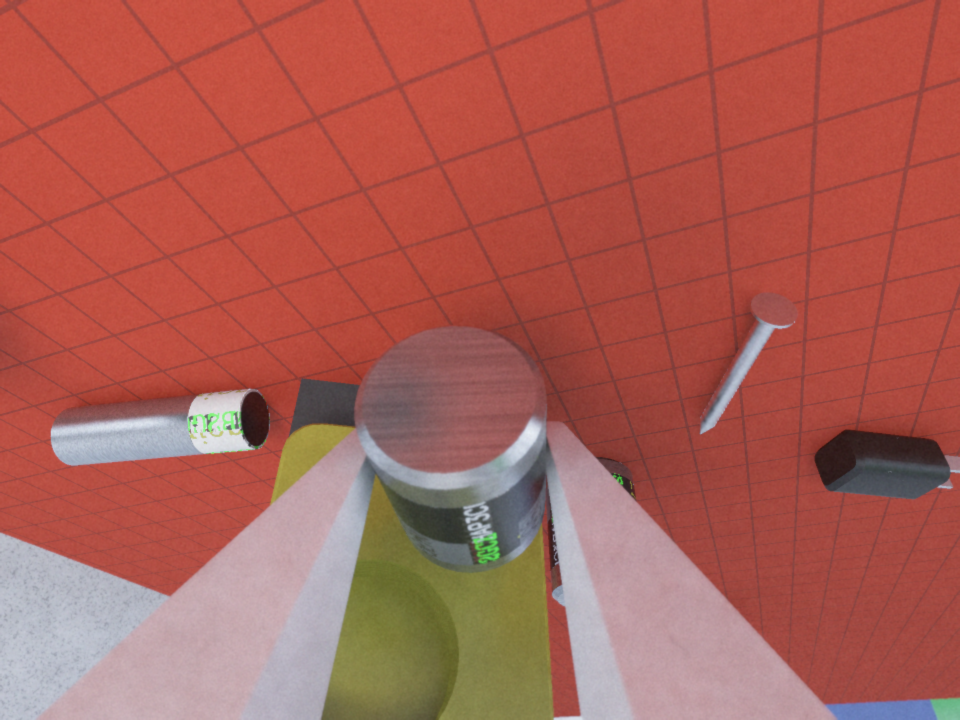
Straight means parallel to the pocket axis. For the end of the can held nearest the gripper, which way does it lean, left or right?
left

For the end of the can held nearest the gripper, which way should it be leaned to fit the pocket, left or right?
right

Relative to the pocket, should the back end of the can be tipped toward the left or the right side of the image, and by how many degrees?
Toward the right side, 15 degrees

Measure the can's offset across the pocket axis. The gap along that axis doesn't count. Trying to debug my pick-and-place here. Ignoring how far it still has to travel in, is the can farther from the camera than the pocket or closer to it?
Farther

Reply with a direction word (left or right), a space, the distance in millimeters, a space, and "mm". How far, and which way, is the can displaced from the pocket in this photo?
right 11.0 mm

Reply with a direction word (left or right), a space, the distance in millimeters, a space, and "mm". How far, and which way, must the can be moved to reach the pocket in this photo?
left 11.0 mm

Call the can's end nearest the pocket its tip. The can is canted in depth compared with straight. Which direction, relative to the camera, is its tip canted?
Away from the camera
